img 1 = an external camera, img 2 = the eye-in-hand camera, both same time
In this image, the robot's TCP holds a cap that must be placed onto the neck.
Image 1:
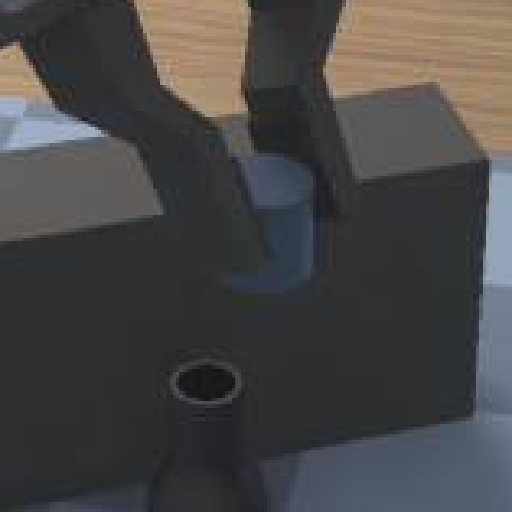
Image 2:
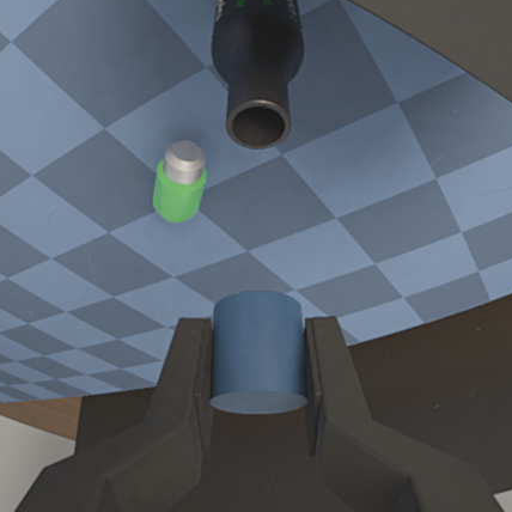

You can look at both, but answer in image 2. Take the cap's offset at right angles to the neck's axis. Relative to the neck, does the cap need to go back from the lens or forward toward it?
Forward toward the lens, 18 mm.
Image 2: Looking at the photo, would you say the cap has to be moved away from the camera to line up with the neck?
No
